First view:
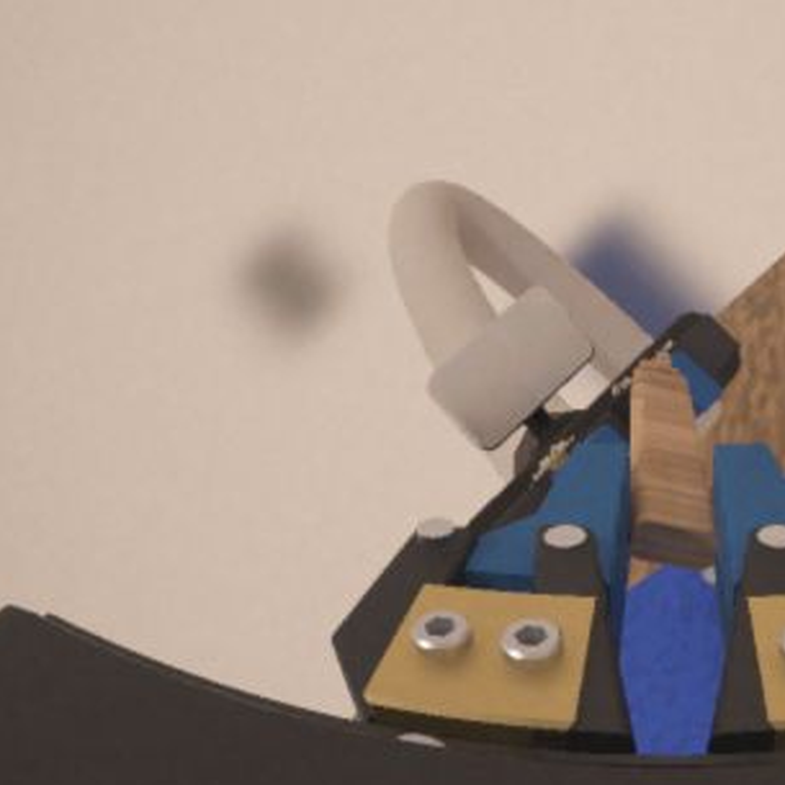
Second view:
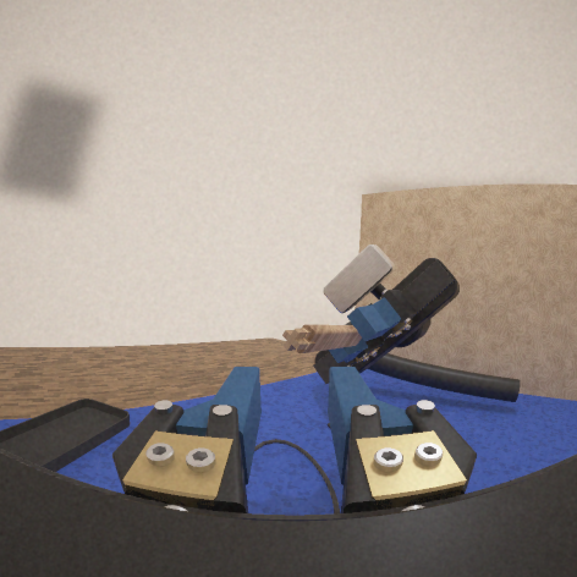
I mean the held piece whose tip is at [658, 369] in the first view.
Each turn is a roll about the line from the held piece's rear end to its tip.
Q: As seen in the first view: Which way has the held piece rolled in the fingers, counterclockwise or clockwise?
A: Clockwise
